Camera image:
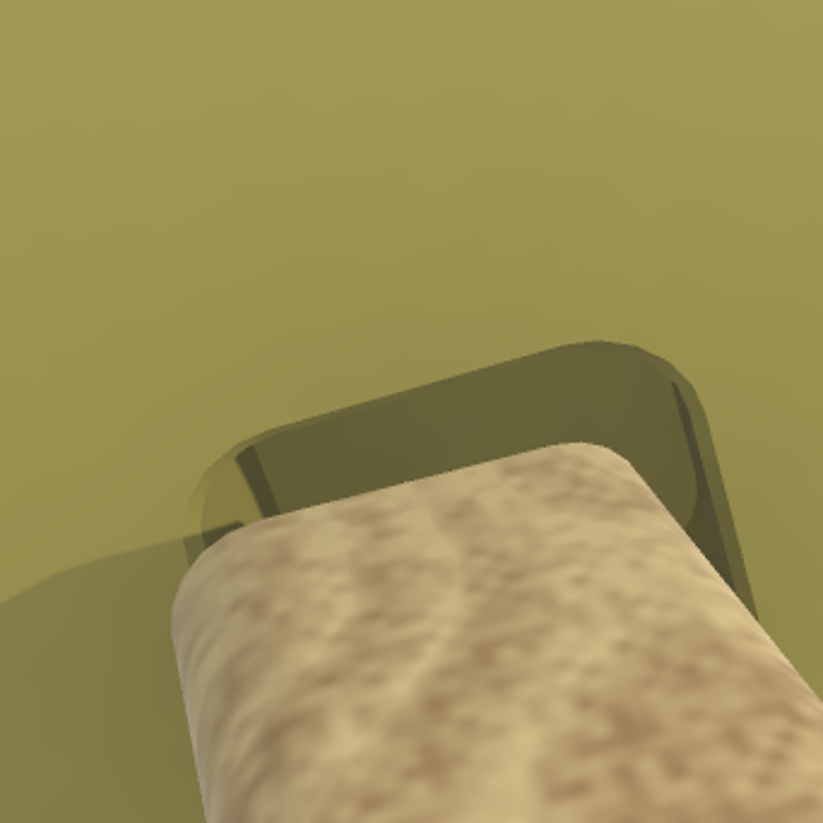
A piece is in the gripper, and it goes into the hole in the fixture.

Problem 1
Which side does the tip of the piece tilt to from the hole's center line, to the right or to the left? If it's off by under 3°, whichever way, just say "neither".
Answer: Left
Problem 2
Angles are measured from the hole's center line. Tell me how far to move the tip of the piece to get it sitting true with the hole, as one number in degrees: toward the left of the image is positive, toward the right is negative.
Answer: -13.1°
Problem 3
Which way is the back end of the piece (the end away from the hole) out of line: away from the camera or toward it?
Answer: Toward it
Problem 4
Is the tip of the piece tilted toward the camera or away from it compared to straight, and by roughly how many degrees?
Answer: Away from the camera, 3.7°
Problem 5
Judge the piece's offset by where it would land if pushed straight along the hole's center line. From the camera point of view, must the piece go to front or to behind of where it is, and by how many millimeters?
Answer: To front, 3.2 mm
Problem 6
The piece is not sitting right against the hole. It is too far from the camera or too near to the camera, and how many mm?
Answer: Too far from the camera, by 3.2 mm.
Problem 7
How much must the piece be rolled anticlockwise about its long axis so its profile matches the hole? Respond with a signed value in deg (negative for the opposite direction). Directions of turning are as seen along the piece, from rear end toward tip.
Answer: 10.3
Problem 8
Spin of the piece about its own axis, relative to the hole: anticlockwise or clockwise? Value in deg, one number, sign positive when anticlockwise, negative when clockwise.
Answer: -10.3
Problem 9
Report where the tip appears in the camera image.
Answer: (438, 689)
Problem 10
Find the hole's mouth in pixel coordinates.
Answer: (489, 602)
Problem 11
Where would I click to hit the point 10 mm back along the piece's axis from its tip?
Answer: (480, 783)
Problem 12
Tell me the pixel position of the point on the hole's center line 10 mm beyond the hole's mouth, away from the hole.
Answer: (498, 702)
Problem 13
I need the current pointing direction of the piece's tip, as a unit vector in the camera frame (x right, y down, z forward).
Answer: [-0.39, -0.26, 0.88]
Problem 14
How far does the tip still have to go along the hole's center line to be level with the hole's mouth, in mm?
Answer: 4.2 mm
